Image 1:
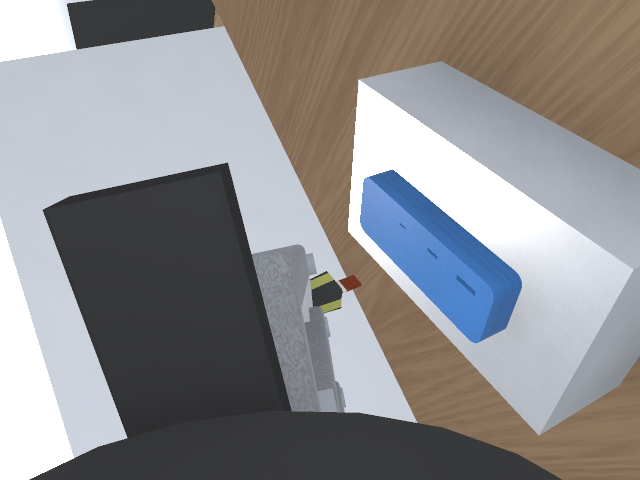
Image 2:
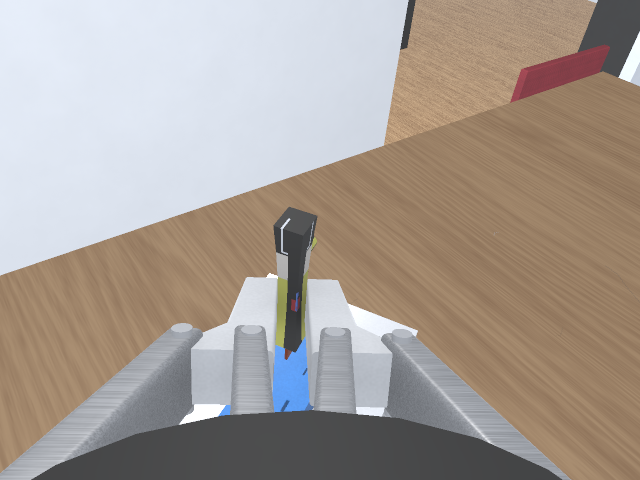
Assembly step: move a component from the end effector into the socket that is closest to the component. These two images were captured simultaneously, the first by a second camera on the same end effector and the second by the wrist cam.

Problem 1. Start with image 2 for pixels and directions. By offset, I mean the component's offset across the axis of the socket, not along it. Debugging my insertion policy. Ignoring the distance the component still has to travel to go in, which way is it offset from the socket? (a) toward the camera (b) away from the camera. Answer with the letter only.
b

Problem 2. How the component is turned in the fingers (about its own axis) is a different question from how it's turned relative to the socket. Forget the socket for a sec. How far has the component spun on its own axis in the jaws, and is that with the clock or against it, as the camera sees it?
25 degrees with the clock

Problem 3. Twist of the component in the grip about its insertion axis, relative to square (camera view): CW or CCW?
CW
